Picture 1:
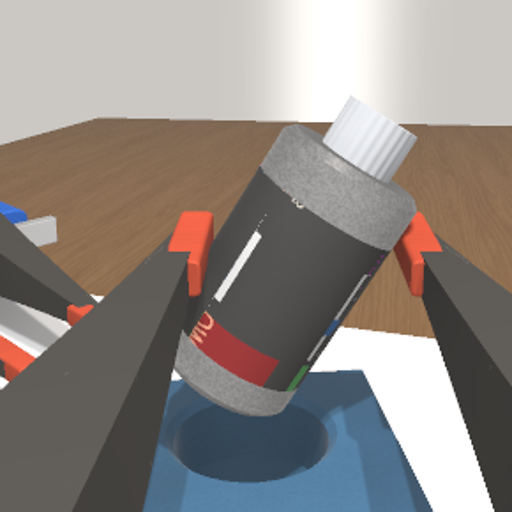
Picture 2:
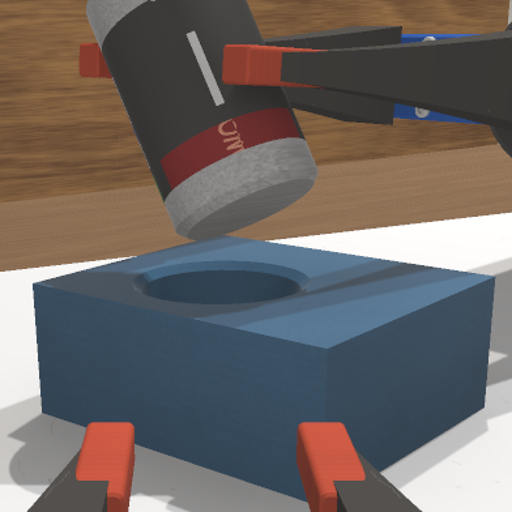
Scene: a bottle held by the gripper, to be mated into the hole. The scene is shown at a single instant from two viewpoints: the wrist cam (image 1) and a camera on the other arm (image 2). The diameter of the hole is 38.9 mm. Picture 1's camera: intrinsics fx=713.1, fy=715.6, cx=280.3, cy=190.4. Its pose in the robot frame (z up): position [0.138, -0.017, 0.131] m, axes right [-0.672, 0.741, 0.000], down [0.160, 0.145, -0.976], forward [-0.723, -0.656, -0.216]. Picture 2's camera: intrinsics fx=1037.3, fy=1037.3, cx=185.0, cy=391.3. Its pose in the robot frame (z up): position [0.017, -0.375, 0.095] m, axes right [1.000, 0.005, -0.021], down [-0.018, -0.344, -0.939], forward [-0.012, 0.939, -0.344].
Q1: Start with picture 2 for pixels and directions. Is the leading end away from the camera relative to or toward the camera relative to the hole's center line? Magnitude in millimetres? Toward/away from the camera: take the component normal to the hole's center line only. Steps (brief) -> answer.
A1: Picture 2: leading end at (250, 210), hole at (220, 280)
Picture 1: leading end at (219, 370), hole at (251, 430)
Let g be the gap along the axis, d the offset away from picture 2's camera, and s the offset to the right in picture 2
s ≈ 7.1 mm
In picture 2 it looks 16.1 mm out along the axis: 0.97 g + 0.24 d = 16.1
In picture 1 it looks -7.5 mm across the axis (right is positive): 0.68 d - 0.73 s = -7.5
Solving: g = 17.4 mm, d = -3.4 mm
So: Toward, 3.4 mm
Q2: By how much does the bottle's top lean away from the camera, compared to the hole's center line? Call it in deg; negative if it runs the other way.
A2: 24
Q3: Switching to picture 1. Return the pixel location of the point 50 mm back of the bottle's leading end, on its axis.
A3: (331, 198)
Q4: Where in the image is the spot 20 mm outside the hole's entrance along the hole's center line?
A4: (250, 356)
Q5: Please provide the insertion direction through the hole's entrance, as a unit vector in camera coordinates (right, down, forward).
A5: [0.00, 0.98, 0.22]
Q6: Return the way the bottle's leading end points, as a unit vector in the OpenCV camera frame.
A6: [-0.53, 0.83, 0.17]
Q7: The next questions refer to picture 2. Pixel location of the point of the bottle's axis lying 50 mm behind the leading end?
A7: (169, 17)
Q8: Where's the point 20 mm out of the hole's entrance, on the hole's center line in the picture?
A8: (220, 197)
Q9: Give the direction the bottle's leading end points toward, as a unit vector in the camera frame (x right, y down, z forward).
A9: [0.38, 0.92, -0.07]
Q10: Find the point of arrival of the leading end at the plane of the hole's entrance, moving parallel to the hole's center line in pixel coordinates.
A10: (250, 284)
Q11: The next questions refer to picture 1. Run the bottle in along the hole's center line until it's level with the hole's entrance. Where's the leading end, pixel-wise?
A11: (221, 435)
